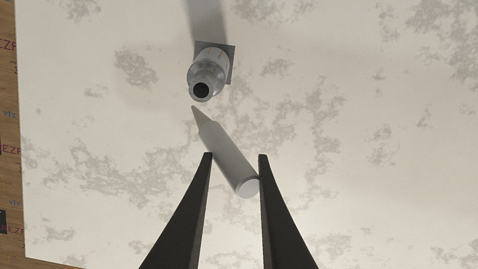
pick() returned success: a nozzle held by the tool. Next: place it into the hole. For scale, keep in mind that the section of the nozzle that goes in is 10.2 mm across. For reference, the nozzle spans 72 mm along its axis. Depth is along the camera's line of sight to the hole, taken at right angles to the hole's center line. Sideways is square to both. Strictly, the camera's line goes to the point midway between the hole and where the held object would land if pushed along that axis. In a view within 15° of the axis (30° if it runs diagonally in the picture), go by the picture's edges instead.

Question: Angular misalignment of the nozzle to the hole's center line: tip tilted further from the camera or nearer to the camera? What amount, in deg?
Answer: 0 degrees
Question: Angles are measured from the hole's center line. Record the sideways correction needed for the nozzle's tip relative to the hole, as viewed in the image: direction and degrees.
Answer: Right, 30°
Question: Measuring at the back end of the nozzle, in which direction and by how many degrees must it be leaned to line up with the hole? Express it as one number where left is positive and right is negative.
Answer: +30°
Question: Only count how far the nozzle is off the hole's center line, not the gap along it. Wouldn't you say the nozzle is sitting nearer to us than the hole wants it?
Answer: Yes
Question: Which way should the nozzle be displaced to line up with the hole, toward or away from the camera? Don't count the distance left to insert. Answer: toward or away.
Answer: away
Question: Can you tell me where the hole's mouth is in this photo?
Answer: [201, 90]
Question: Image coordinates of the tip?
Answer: [192, 106]
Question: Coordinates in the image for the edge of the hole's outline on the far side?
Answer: [197, 97]
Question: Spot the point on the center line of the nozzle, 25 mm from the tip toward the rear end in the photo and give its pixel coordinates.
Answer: [209, 130]
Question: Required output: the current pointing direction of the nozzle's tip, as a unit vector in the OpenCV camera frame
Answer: [-0.42, -0.53, 0.74]
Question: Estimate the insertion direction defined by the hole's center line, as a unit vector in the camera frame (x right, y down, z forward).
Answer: [0.03, -0.38, 0.93]
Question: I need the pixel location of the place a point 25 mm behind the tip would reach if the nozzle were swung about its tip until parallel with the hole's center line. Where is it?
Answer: [185, 122]
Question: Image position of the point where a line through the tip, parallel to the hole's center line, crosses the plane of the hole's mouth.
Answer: [201, 88]
